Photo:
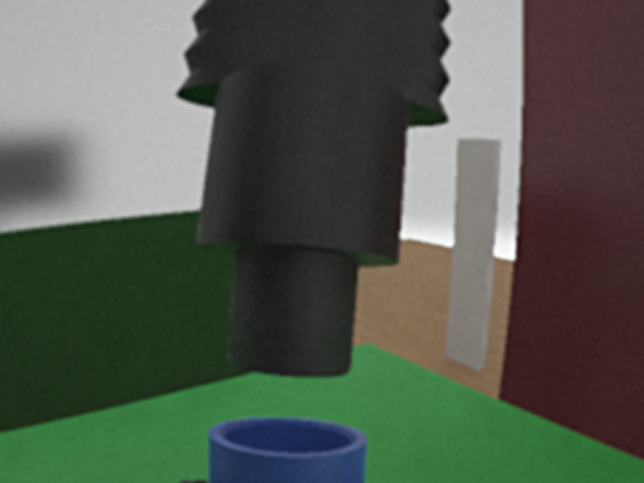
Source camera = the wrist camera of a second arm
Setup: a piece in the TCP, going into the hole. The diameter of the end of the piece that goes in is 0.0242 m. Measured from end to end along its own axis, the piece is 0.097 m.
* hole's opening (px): (288, 433)
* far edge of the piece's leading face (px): (289, 361)
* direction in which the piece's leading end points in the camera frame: [-0.08, 1.00, -0.04]
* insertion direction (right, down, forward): [-0.05, 1.00, -0.05]
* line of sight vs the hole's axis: 76°
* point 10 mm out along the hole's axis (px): (290, 383)
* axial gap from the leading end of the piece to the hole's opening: 12.7 mm
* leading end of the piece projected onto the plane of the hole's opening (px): (286, 431)
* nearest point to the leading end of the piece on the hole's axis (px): (290, 369)
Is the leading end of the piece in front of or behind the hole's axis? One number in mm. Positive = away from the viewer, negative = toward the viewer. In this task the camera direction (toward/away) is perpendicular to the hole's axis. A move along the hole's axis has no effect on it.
2.2
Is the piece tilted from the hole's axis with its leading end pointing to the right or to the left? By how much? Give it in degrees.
left, 1°
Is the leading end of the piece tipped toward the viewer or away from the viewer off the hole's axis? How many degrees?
away, 1°
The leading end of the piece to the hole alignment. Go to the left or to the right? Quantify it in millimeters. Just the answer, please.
right, 0.3 mm
